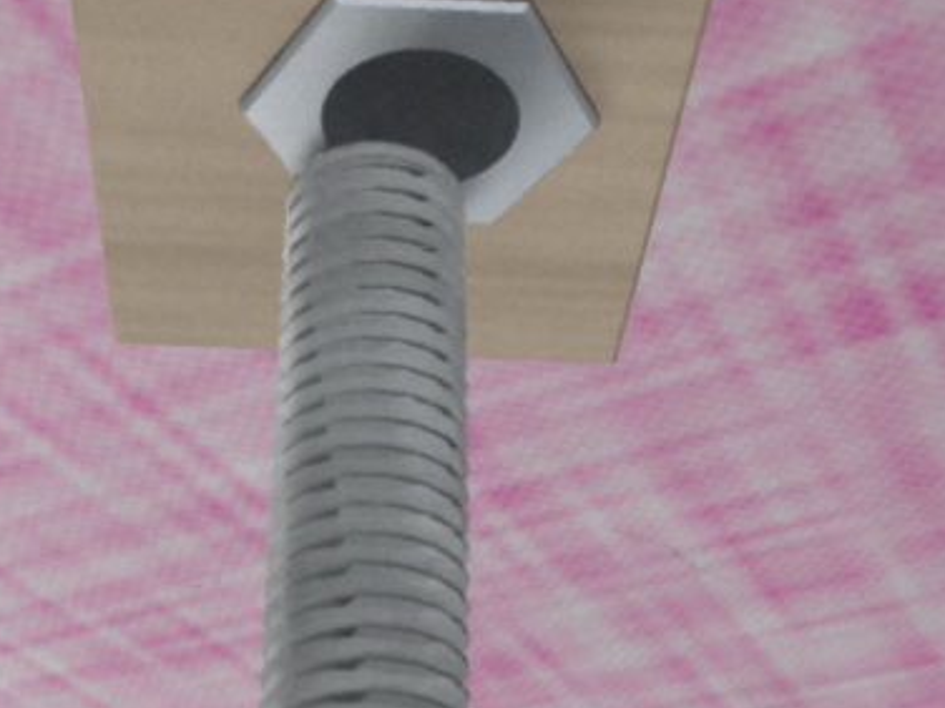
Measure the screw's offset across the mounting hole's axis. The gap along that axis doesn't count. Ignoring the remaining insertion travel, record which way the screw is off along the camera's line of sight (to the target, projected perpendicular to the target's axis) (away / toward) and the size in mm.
Away, 7.1 mm
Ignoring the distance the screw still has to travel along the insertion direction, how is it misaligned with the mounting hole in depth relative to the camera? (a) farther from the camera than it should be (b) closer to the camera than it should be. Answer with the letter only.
a
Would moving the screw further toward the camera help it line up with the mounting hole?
Yes
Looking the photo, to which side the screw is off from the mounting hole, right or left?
Left
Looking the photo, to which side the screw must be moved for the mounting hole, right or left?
Right
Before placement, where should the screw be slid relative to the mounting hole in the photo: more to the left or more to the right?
It should be slid more to the right.
